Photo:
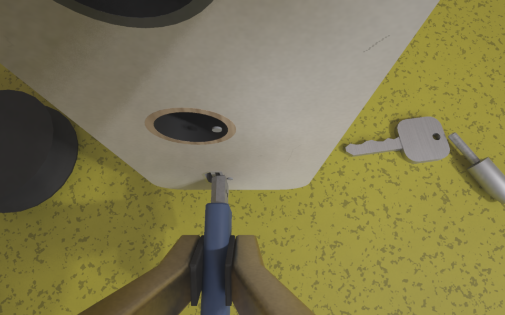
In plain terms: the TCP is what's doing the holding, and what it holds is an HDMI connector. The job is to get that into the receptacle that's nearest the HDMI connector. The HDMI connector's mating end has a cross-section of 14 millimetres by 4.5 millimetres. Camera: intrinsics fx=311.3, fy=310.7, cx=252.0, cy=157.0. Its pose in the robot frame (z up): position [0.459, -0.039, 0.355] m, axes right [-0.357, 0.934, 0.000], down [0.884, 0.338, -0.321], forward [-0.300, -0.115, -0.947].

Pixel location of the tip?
(220, 180)
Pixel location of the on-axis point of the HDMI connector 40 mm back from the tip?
(216, 312)
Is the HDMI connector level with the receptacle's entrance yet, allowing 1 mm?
yes
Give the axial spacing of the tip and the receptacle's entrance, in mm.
0.2 mm
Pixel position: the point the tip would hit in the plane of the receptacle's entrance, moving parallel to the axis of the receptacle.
(220, 180)
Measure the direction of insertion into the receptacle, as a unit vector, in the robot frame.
[-0.93, -0.36, 0.00]
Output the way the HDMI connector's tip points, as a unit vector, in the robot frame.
[-0.93, -0.36, 0.00]
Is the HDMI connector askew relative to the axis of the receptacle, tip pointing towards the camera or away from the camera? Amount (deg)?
0.0°
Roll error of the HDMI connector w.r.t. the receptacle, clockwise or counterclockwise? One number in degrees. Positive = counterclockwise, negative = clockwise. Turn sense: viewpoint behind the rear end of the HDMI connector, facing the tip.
0.0
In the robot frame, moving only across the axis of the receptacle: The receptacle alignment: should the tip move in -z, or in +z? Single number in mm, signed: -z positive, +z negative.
-2.7
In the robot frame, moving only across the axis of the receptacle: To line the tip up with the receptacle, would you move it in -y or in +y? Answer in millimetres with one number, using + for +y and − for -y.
-1.7
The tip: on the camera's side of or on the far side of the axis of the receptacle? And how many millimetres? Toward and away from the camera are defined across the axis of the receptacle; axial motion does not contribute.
far side, 2.5 mm
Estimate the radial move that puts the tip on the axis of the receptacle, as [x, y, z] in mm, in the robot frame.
[0.6, -1.7, 2.7]
